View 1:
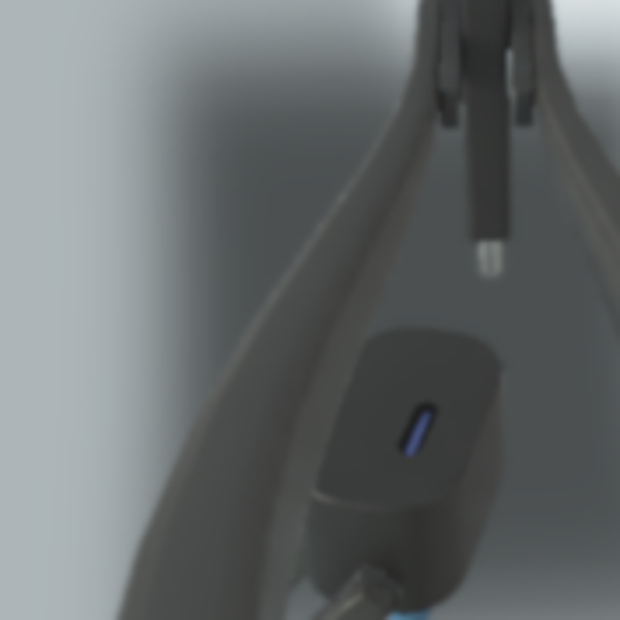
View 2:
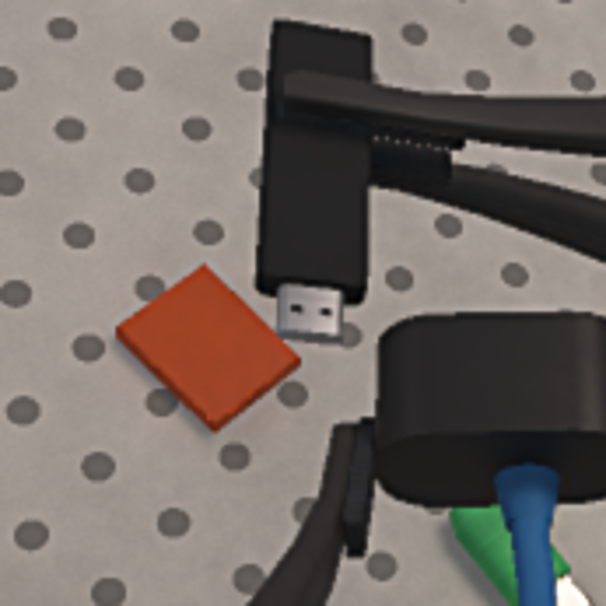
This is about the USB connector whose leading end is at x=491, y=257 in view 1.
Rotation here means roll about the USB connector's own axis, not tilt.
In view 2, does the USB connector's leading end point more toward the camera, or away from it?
Toward

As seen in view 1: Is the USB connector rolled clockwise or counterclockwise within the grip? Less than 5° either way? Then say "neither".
neither

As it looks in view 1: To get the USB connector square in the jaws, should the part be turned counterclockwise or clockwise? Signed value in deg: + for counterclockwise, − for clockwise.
2

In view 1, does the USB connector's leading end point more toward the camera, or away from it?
Away
